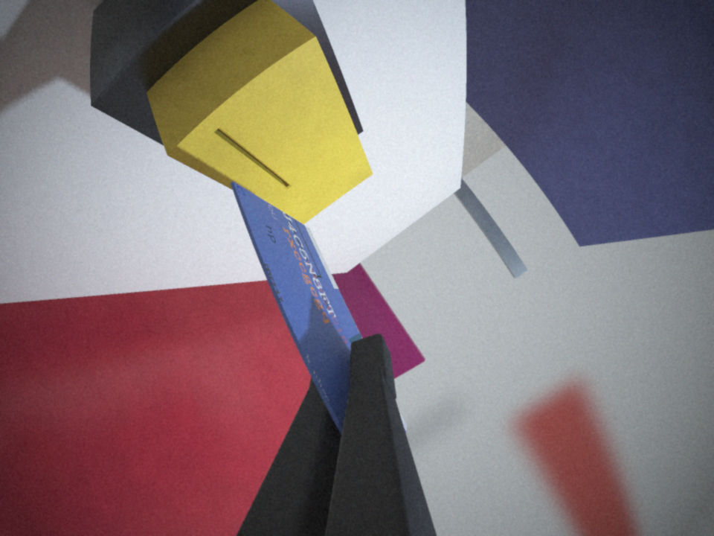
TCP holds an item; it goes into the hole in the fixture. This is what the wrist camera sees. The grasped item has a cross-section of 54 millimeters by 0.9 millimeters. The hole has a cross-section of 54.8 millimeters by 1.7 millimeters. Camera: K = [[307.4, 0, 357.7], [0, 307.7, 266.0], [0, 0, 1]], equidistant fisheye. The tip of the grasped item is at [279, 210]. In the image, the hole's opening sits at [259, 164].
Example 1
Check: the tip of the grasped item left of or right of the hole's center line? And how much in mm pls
Left, 3 mm

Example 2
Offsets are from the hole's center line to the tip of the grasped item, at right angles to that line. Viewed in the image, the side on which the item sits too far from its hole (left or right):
Left

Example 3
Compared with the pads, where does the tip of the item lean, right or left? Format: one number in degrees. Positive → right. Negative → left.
-7

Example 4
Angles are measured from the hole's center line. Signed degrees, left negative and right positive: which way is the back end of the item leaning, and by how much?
-8°

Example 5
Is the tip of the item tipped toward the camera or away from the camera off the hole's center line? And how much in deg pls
0°

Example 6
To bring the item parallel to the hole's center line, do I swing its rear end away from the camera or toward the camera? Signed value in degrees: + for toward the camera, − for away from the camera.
0

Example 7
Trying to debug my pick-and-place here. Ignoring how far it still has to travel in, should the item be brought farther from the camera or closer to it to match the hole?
Farther

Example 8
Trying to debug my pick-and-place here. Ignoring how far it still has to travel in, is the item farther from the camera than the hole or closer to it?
Closer
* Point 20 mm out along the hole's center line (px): [285, 205]
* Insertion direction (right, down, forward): [-0.55, -0.82, 0.16]
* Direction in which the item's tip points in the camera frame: [-0.44, -0.88, 0.18]
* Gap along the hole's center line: 23 mm
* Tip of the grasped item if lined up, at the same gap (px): [289, 211]
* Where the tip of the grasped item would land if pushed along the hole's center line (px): [249, 161]
